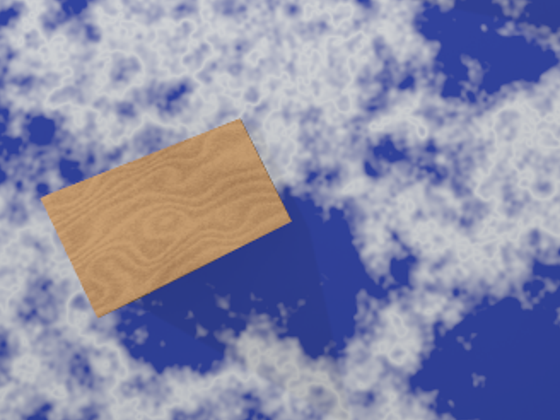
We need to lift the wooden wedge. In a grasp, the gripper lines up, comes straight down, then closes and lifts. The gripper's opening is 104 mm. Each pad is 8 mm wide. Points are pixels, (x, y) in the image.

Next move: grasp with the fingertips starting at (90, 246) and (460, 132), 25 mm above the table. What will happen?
A finger hits the wooden wedge on the way in.
